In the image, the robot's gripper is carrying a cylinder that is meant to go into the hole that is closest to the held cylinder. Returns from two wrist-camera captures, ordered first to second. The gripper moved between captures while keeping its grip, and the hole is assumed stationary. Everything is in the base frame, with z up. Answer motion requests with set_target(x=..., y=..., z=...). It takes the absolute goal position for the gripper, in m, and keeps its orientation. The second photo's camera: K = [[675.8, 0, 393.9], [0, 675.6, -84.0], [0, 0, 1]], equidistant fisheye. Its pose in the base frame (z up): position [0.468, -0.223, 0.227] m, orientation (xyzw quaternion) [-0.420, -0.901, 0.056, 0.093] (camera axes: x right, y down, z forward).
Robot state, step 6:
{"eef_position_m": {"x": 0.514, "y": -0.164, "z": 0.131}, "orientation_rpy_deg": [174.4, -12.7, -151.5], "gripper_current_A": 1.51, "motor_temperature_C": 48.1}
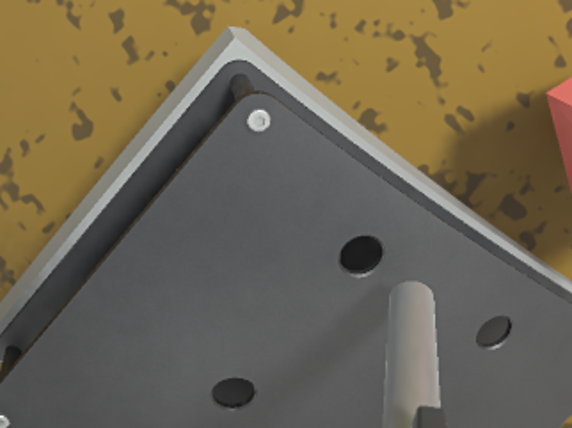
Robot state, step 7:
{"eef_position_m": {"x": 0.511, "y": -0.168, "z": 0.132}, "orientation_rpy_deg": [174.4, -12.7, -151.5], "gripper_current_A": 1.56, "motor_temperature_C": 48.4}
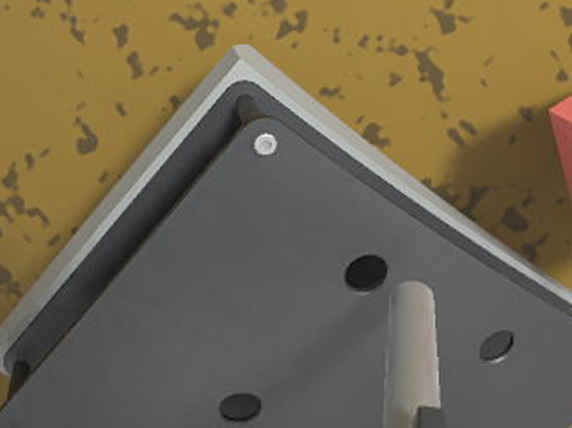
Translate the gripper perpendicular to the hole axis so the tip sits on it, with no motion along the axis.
set_target(x=0.514, y=-0.174, z=0.134)
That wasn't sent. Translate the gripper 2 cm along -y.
set_target(x=0.511, y=-0.188, z=0.132)
